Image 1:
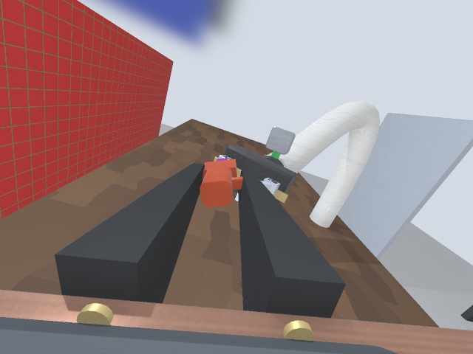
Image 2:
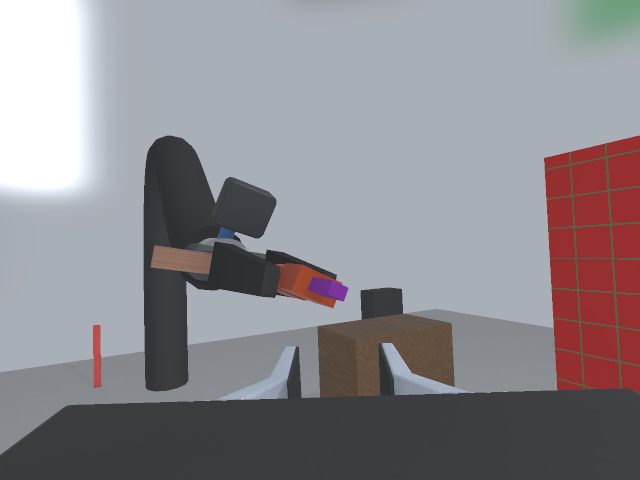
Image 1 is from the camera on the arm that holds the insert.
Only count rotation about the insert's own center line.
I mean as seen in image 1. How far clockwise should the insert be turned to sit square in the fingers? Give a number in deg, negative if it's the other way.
15
